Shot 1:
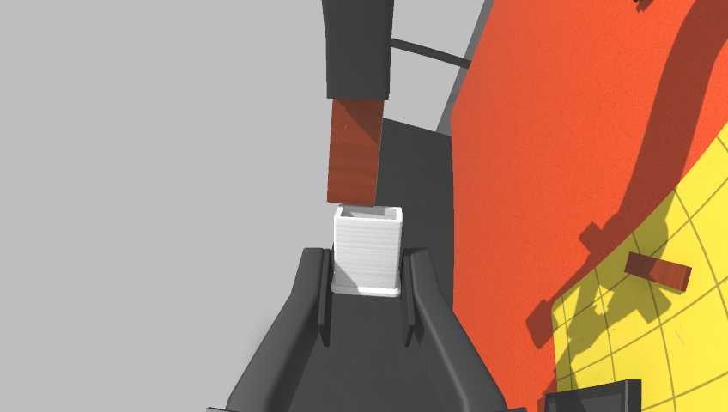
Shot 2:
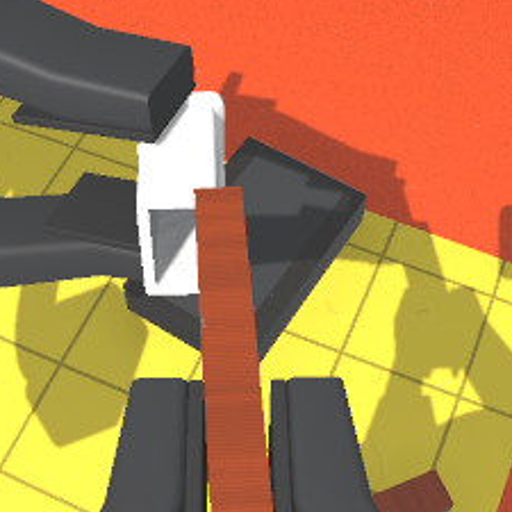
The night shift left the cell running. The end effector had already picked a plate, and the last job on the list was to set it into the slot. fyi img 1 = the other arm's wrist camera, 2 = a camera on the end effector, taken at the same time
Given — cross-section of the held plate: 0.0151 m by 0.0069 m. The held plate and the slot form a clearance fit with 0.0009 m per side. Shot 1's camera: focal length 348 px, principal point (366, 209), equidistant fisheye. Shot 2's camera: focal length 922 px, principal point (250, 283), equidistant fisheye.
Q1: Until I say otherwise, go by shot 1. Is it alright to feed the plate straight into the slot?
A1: Not yet. Tilt the plate's tail end 3 deg to the left, pivoting on its leading end. Move the plate 5.8 mm to the right and 6.6 mm nearer to the camera. Then slide it straight in.
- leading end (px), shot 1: (351, 201)
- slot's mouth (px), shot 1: (369, 212)
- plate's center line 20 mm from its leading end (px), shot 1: (356, 140)
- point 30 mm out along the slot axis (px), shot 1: (372, 115)
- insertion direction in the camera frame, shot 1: [-0.03, 0.93, 0.37]
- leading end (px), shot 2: (218, 223)
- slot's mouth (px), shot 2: (179, 249)
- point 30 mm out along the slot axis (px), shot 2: (179, 406)
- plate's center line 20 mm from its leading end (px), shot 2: (225, 328)
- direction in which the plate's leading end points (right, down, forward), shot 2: [-0.07, -0.76, 0.65]
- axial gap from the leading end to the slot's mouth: 1.1 mm
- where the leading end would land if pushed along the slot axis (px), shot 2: (218, 218)
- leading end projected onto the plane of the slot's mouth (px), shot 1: (351, 204)
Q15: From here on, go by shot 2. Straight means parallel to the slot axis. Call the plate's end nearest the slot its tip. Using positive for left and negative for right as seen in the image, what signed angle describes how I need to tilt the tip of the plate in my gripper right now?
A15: -2°
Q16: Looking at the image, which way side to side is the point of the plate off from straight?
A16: Left
